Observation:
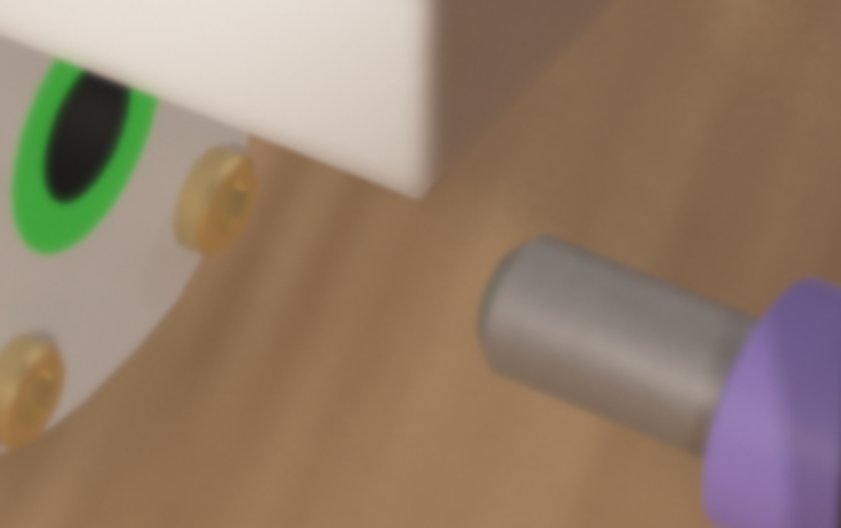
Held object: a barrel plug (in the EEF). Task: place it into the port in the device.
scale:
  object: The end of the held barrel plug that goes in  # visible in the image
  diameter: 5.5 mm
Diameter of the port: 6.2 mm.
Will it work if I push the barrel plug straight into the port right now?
Yes. It's lined up and straight, so guide it straight in.
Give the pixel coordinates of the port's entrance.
[87, 128]
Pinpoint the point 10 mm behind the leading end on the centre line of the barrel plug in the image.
[743, 393]
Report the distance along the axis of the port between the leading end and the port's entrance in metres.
0.0185 m
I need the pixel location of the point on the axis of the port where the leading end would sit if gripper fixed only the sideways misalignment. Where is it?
[501, 298]
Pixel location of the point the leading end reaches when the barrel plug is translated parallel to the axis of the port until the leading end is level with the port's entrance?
[89, 126]
